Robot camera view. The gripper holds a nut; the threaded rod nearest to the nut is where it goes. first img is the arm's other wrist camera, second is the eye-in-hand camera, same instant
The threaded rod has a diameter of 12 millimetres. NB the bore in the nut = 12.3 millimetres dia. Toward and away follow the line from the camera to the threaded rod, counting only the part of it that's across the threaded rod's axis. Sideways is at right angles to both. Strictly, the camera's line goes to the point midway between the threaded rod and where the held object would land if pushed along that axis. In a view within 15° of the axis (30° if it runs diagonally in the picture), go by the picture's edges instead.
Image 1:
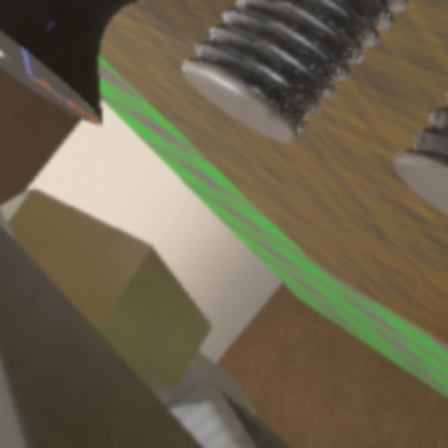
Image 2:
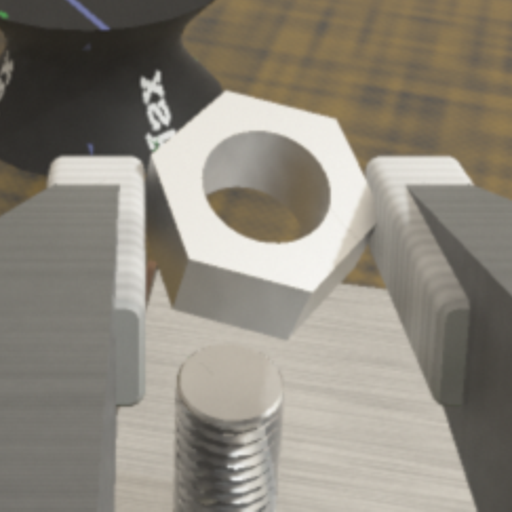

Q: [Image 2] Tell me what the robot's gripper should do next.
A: Swing the nut's tail end 10° left and 20° away from the camera, pivoting on its leading end. Move the nut 0.7 mm left. Then guide it straight on.
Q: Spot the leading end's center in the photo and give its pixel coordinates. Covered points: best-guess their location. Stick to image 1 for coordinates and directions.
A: (95, 263)
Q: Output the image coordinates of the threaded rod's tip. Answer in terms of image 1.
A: (235, 106)
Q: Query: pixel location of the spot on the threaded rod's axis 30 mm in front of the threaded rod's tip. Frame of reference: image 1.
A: (27, 364)
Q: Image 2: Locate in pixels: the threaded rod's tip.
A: (230, 380)
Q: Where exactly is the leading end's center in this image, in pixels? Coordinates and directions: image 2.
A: (245, 239)
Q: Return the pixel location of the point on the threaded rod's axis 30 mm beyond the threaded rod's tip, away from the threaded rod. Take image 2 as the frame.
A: (242, 149)
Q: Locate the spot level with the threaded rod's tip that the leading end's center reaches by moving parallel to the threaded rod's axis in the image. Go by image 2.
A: (237, 378)
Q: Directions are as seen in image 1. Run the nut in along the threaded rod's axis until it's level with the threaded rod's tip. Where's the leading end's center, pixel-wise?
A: (227, 100)
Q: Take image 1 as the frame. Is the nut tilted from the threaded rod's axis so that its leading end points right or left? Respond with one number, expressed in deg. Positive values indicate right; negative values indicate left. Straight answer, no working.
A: -5
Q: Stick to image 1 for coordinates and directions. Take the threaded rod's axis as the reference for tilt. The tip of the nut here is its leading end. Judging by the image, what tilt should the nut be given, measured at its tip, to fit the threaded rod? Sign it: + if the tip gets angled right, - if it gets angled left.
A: 5°
